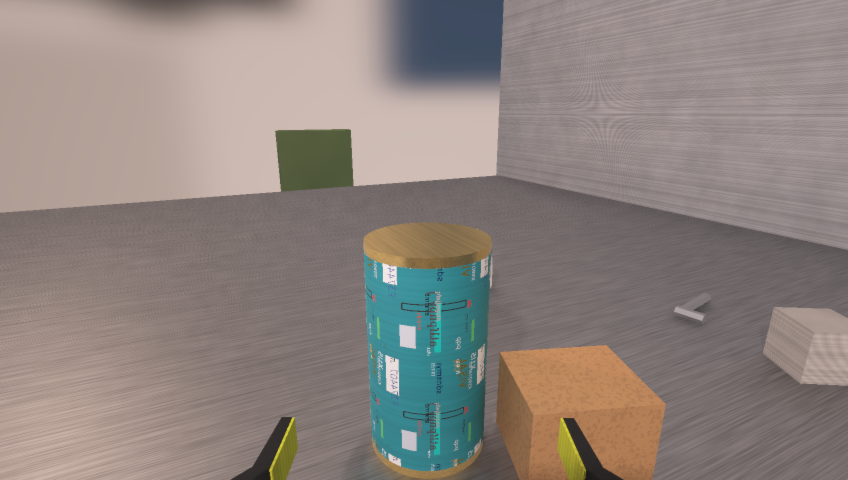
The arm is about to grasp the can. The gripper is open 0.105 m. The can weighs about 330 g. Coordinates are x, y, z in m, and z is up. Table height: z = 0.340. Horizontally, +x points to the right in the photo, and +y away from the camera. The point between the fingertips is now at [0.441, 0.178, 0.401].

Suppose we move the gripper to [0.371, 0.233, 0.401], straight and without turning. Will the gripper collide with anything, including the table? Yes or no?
Yes
